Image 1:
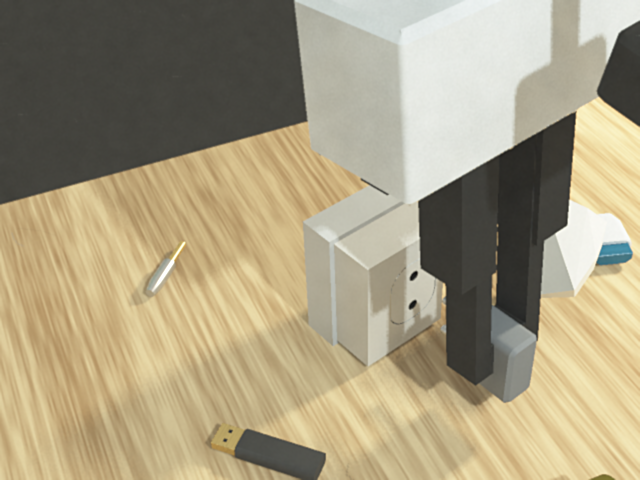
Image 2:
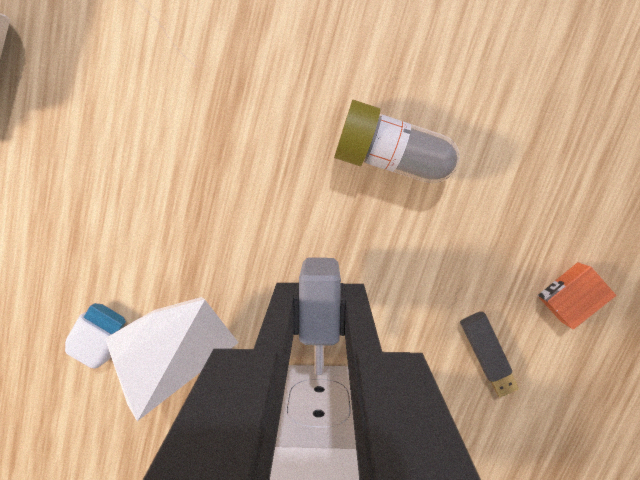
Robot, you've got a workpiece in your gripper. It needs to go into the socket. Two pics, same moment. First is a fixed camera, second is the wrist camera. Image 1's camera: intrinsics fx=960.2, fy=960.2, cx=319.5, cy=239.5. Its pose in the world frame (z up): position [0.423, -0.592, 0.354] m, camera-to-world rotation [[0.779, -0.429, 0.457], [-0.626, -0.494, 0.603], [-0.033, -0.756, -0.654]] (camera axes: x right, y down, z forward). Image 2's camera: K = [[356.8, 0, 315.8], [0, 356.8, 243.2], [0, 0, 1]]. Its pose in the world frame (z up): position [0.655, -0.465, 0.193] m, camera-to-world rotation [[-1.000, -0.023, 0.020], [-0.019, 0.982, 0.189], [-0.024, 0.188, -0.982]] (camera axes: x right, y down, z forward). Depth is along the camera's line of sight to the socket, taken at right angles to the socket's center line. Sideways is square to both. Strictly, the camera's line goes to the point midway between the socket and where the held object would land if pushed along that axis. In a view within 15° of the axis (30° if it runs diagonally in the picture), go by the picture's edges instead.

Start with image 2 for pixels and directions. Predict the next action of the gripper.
It's lined up and straight, so slide it straight in.
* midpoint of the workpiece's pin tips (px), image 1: (443, 313)
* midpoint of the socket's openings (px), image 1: (413, 290)
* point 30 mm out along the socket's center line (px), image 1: (458, 324)
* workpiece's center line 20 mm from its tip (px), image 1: (475, 337)
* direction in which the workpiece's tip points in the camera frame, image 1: [-0.63, -0.48, 0.60]
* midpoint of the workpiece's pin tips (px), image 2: (319, 362)
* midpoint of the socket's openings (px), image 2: (318, 400)
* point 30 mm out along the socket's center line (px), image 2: (319, 343)
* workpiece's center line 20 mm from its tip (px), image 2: (319, 323)
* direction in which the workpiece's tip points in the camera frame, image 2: [-0.01, 0.98, 0.20]
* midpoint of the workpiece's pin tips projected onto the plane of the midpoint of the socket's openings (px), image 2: (318, 400)
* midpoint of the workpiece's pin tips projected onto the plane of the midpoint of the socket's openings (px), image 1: (413, 290)
